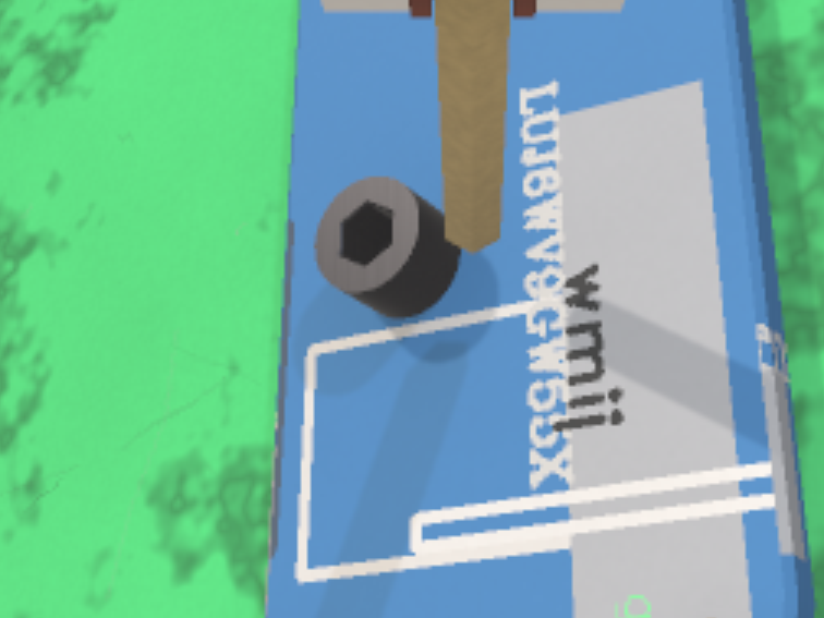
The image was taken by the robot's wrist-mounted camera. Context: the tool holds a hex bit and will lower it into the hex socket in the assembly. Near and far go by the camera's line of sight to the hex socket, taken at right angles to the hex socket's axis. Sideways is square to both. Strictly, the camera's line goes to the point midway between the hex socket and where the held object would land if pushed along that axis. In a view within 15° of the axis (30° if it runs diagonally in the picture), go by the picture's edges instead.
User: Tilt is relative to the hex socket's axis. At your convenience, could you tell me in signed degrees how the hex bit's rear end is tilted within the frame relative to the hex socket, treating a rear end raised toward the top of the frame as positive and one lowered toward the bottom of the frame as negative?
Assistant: +16°

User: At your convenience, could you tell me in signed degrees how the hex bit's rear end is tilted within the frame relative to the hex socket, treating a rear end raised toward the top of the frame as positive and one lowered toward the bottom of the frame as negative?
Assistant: +16°

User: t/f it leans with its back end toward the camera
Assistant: true

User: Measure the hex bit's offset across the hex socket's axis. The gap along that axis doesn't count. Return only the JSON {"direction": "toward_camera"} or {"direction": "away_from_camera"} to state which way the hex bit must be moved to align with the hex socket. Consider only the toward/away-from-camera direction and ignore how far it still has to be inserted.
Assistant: {"direction": "away_from_camera"}
